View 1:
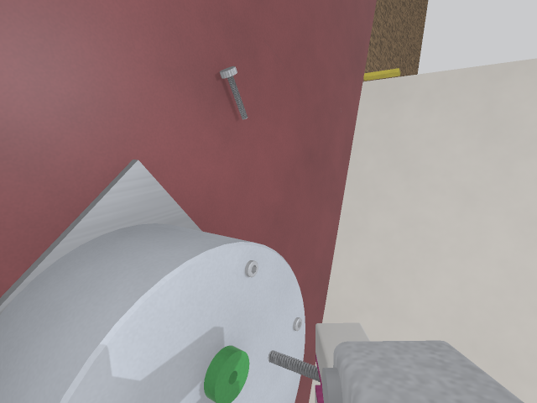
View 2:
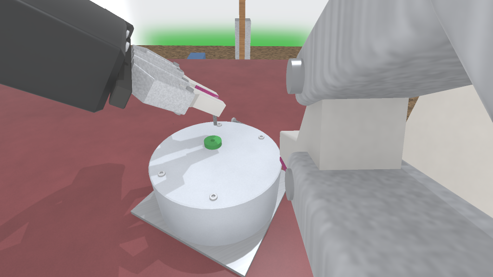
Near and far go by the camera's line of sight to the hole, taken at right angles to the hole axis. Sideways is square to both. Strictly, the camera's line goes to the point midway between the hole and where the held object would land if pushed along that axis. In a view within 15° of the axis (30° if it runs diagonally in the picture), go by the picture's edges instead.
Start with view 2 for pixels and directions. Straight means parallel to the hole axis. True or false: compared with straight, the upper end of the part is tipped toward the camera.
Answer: False

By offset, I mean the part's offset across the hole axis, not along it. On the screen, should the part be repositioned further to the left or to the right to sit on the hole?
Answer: It should be repositioned further to the left.

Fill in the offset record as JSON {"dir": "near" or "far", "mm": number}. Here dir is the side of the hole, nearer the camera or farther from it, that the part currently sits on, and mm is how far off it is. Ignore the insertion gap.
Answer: {"dir": "far", "mm": 8}

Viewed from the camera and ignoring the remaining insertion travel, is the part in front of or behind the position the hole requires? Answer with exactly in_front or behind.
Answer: behind
